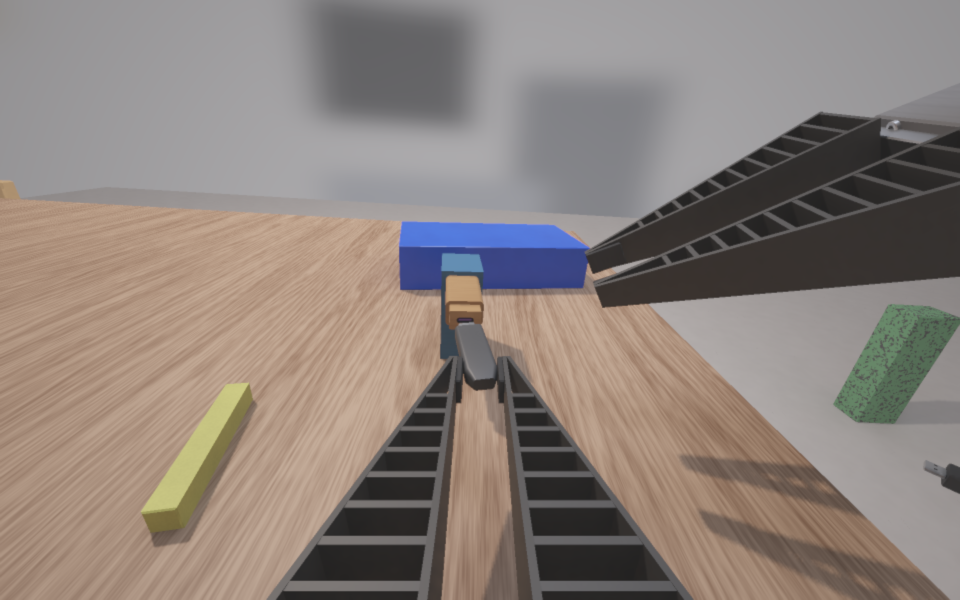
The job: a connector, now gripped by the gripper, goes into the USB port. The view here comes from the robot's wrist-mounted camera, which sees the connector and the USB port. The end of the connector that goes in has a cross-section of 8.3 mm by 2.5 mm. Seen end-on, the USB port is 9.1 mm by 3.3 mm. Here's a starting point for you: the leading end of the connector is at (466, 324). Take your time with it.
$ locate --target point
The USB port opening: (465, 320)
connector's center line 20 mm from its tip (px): (472, 346)
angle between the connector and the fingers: 10 deg
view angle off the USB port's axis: 27 deg
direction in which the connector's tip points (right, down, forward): [-0.17, -0.41, 0.90]
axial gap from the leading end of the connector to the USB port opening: 8.2 mm
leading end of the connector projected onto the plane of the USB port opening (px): (465, 317)
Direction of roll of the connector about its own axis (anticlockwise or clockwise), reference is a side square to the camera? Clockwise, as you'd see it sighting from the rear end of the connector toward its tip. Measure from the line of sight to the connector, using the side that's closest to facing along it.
clockwise
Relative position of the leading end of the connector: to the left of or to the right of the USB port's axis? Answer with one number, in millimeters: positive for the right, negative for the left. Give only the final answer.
0.4
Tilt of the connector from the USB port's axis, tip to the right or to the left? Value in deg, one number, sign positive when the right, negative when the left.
-5
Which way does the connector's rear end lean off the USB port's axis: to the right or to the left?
right
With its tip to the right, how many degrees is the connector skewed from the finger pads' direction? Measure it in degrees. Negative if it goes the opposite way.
-10
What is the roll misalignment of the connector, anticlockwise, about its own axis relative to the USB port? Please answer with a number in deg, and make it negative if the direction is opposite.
3
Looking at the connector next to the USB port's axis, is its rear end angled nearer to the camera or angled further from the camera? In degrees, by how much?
1 deg further
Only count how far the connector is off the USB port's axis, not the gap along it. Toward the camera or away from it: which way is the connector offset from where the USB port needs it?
Toward
